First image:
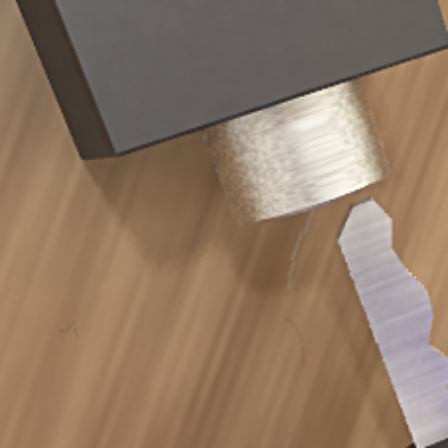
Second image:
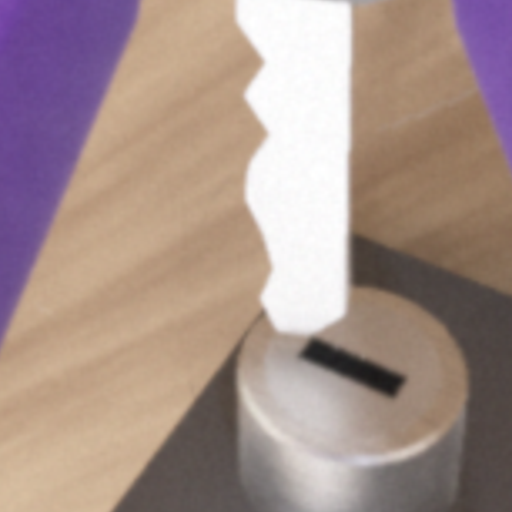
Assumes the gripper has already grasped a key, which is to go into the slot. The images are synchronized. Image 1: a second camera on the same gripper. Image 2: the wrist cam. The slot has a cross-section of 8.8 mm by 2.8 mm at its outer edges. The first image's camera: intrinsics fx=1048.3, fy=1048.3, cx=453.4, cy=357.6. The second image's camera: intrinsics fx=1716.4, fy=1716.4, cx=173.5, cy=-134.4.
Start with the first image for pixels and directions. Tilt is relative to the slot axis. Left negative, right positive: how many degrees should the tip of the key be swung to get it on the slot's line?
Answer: 1.6°

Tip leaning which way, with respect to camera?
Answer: Toward the camera.

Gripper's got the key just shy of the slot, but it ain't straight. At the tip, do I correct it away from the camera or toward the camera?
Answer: Away

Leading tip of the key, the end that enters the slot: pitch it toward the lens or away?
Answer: Away

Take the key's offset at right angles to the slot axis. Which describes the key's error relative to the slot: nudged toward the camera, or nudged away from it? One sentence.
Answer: It's nudged away from the camera.

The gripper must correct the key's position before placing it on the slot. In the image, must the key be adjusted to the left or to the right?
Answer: To the left

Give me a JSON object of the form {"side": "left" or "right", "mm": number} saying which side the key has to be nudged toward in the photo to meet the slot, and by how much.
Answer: {"side": "left", "mm": 5}

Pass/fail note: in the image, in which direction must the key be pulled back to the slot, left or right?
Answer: Left
